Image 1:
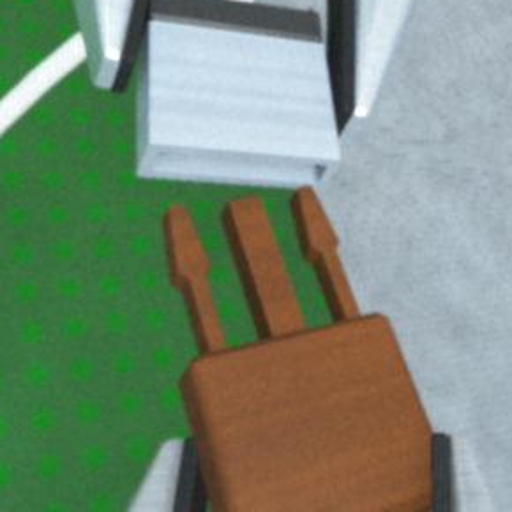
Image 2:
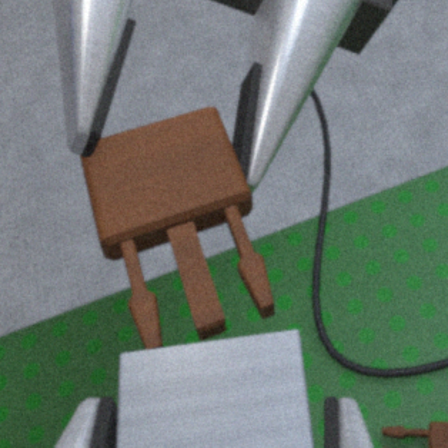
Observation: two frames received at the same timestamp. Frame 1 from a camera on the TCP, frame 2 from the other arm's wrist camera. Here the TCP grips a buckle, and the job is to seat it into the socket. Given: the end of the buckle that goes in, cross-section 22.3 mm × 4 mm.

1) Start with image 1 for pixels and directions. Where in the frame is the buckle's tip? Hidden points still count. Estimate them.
(238, 203)
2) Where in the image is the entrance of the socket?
(241, 168)
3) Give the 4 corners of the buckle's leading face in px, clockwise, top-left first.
(167, 206), (312, 184), (302, 200), (160, 223)
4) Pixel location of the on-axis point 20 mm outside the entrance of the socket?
(251, 310)
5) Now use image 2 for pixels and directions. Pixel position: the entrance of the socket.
(212, 353)
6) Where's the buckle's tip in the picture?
(212, 332)
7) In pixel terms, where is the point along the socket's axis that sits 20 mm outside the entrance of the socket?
(207, 235)
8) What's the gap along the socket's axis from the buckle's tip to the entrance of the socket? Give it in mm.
4.2 mm
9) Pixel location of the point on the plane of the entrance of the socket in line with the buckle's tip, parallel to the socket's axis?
(214, 358)
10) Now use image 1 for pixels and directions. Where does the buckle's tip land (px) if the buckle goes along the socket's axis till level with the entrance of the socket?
(237, 175)
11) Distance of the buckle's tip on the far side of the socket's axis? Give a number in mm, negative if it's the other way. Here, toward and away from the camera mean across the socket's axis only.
1.8
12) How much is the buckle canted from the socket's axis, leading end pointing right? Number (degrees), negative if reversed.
-13
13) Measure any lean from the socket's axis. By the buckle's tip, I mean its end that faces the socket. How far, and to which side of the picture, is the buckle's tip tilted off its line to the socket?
13° to the left
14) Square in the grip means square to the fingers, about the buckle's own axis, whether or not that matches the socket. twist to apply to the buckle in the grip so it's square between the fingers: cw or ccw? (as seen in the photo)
ccw
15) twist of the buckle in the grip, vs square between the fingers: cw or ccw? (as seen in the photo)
cw
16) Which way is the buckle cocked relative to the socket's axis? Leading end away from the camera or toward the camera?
toward
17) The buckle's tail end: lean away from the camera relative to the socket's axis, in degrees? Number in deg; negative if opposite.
4
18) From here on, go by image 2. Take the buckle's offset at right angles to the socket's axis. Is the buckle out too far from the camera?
Yes
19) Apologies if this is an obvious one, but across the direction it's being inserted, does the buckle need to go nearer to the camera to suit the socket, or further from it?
nearer
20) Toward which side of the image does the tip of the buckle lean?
Right
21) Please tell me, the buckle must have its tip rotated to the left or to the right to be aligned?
To the left.
